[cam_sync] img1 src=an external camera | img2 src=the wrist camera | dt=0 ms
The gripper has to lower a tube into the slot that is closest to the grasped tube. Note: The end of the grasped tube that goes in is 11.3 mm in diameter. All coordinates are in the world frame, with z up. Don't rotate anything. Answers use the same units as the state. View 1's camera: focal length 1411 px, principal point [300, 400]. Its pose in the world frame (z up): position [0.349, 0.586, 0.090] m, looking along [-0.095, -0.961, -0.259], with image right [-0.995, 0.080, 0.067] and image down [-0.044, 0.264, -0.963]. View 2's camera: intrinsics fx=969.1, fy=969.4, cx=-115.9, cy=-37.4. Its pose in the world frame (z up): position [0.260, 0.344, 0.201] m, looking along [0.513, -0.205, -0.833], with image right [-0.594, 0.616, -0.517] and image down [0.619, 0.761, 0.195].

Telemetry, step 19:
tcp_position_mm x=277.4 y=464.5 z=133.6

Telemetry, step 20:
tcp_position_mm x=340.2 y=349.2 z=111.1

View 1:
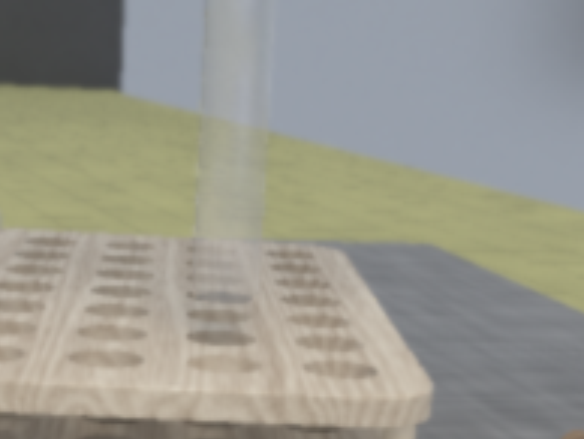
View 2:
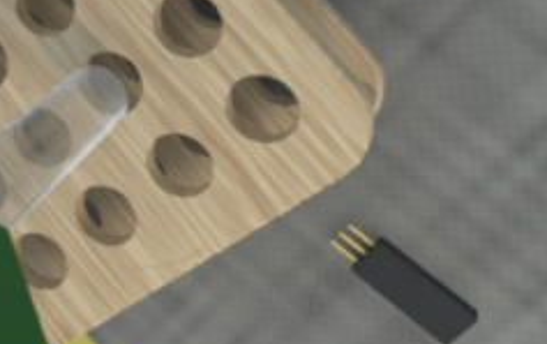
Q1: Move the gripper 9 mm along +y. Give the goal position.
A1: x=340.2 y=358.2 z=111.1
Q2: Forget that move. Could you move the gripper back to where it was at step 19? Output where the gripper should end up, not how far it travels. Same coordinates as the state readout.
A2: x=277.4 y=464.5 z=133.6
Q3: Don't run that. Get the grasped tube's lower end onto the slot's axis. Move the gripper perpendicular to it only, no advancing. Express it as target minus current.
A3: x=0.2 y=0.0 z=0.0
